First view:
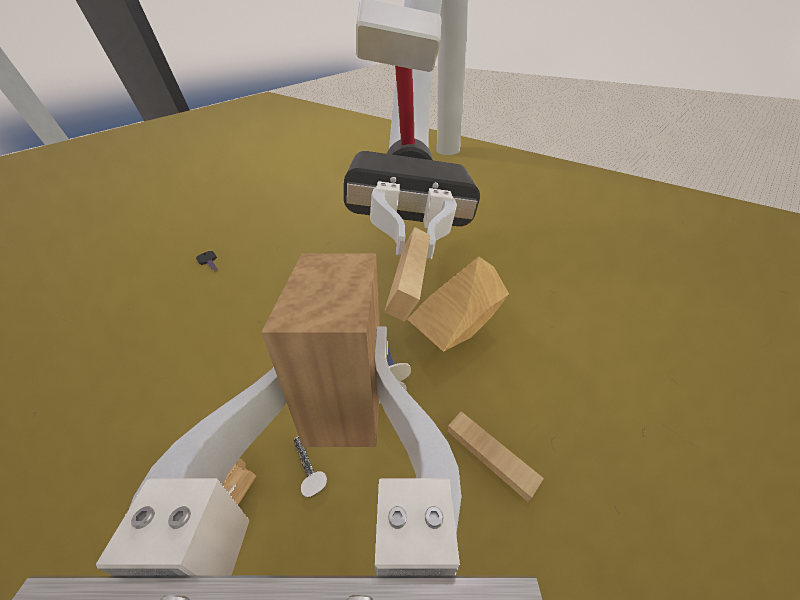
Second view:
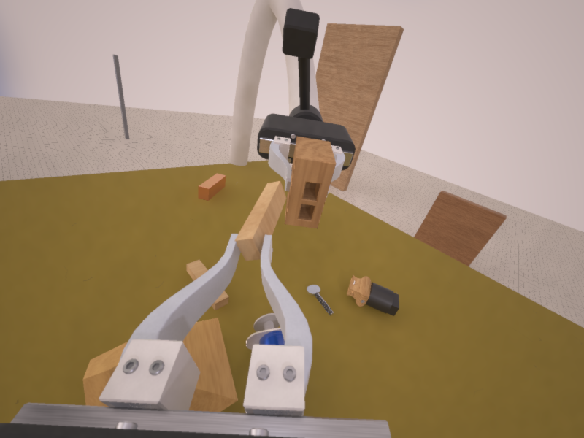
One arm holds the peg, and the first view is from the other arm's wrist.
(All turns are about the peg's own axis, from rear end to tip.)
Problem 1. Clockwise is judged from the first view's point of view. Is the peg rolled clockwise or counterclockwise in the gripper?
Clockwise
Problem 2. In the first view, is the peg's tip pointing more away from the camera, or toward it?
Toward
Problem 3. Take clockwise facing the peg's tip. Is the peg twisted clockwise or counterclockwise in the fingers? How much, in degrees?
Clockwise, 18 degrees
